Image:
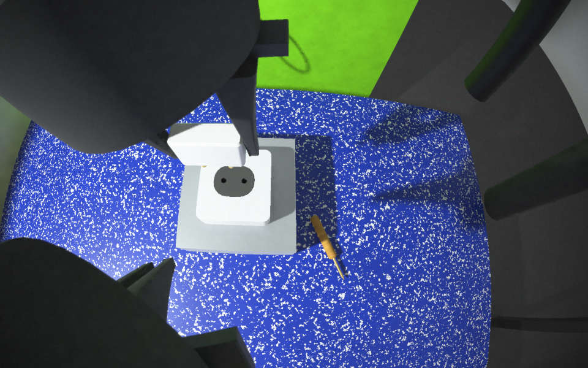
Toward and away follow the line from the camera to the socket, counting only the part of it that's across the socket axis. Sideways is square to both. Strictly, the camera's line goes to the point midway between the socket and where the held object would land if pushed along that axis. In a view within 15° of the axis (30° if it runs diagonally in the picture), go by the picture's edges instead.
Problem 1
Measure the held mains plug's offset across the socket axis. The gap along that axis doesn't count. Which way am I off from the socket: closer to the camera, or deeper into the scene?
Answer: Closer to the camera.
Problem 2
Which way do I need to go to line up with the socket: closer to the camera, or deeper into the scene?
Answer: Deeper into the scene.
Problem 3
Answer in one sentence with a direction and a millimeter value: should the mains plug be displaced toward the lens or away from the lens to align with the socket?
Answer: It should be displaced 8 mm away from the lens.
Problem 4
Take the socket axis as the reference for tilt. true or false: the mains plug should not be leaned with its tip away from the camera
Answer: true
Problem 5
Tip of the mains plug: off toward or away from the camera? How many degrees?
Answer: Away, 3°
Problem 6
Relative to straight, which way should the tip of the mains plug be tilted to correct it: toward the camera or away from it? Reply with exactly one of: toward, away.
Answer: toward
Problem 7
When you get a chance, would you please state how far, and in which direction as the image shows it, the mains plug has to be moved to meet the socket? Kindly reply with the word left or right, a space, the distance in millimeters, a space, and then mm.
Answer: right 7 mm
